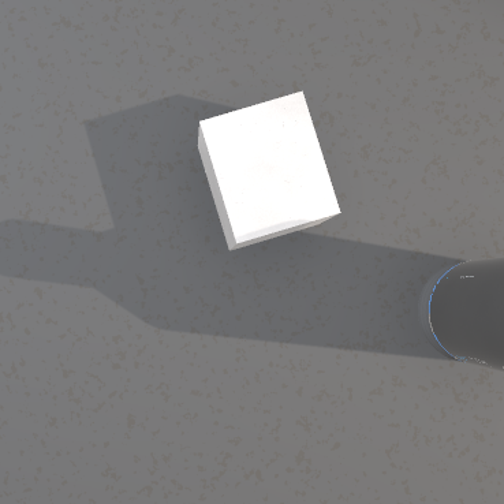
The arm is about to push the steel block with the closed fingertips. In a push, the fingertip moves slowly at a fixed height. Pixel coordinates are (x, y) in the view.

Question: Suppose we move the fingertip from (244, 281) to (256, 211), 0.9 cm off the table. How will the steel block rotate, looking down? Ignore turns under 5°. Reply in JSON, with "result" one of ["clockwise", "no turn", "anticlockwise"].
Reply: {"result": "no turn"}
